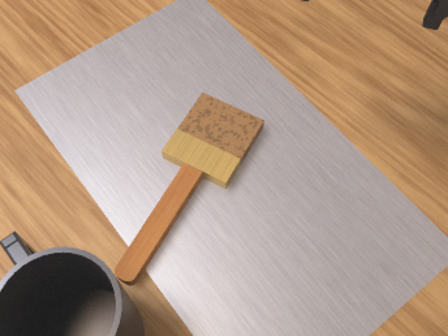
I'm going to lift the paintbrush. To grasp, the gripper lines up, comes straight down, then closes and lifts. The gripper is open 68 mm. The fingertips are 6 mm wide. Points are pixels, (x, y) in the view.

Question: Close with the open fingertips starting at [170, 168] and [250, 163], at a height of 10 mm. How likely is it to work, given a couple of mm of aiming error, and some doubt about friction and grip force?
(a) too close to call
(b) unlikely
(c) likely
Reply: a
